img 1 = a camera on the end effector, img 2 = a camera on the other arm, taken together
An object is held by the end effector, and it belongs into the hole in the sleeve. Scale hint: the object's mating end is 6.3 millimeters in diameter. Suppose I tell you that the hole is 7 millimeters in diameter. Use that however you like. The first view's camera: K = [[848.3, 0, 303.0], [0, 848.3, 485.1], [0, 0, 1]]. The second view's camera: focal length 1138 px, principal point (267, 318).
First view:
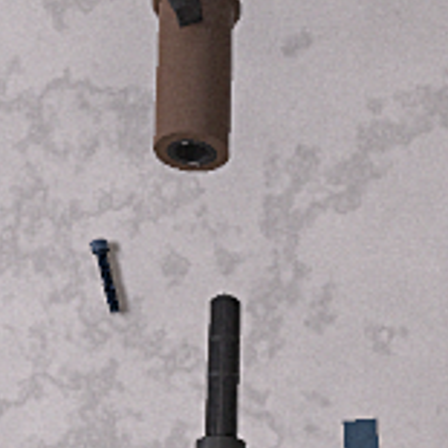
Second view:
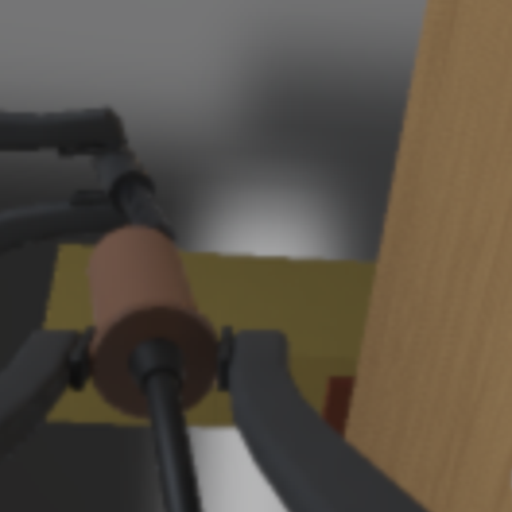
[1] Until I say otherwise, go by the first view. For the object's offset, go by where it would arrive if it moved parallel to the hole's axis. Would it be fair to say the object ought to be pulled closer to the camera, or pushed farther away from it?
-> pulled

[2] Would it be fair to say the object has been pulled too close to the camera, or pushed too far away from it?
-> pushed

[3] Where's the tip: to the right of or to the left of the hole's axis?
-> Right

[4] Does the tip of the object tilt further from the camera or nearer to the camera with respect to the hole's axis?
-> Further

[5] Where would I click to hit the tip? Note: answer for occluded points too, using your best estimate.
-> (225, 299)

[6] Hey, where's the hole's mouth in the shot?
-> (191, 152)

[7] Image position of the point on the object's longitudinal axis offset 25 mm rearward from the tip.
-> (221, 418)

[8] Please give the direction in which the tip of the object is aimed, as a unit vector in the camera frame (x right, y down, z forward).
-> [0.01, -0.97, 0.23]

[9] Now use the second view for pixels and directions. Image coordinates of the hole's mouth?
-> (135, 270)

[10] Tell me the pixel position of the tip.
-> (160, 241)

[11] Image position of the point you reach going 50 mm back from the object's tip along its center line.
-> (117, 167)

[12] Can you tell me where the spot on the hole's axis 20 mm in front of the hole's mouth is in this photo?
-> (125, 228)

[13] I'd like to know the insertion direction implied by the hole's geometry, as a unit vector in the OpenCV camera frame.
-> [0.19, 0.41, -0.89]

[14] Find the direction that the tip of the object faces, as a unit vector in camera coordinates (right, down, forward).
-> [0.28, 0.39, -0.88]

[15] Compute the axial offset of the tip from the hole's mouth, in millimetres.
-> 28.0 mm

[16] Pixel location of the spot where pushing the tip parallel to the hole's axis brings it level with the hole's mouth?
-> (178, 302)

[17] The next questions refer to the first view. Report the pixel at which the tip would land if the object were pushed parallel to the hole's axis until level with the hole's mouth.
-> (229, 168)
